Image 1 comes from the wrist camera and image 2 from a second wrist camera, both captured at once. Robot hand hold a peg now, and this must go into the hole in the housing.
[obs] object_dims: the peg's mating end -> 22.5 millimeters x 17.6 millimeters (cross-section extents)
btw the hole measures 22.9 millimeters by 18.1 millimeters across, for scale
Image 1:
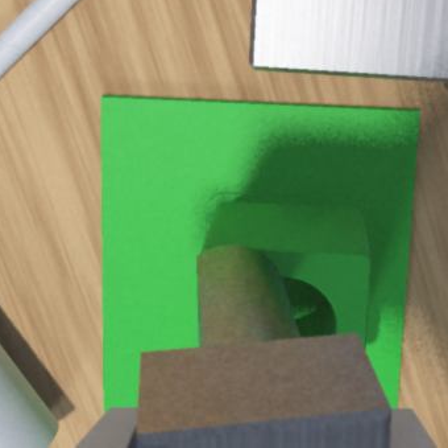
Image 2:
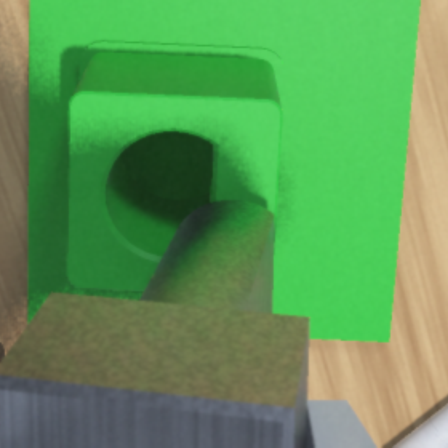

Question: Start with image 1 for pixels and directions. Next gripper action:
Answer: Swing the peg's tail end 10° left, pivoting on its tip. Turn it 2° clockwise, as seen from its tail end. Shift the peg 12 mm right and 8 mm away from the camera. Then slide it straight in.
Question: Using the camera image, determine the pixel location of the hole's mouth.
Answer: (282, 329)
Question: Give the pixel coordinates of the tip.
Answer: (228, 293)
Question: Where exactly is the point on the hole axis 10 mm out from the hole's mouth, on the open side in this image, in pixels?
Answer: (281, 354)
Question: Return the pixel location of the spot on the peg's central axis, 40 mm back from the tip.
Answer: (248, 414)
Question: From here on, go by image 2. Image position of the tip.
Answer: (236, 260)
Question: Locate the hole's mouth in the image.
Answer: (172, 197)
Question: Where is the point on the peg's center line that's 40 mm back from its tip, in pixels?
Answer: (187, 397)
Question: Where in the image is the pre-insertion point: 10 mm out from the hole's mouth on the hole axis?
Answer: (169, 222)
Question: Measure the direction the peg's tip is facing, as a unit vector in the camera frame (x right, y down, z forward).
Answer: [0.18, -0.19, 0.97]
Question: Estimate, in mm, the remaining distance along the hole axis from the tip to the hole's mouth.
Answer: 3 mm
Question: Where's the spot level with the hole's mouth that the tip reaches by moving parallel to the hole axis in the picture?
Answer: (236, 250)
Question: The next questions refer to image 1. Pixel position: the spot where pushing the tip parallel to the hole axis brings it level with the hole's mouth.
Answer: (230, 285)
